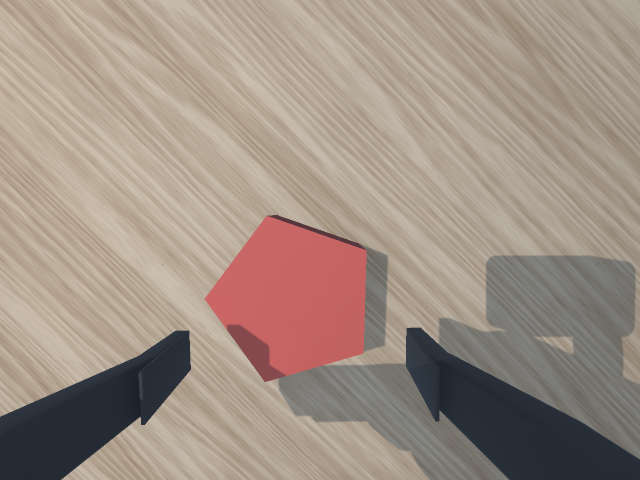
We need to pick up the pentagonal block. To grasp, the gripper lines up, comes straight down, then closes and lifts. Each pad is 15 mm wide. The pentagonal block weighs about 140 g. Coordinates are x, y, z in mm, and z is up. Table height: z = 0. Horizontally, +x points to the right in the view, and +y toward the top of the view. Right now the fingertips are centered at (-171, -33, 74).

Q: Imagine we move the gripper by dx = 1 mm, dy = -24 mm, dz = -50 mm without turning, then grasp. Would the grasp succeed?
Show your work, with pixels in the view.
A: Open fingertips: (227, 361) and (386, 359)
Their height above the table: 24 mm
Way in: clear.
The fingers overlap it by 15 mm from their tips.
They meet a corner or a slope.
That's too steep for friction to hold.
Answer: No.
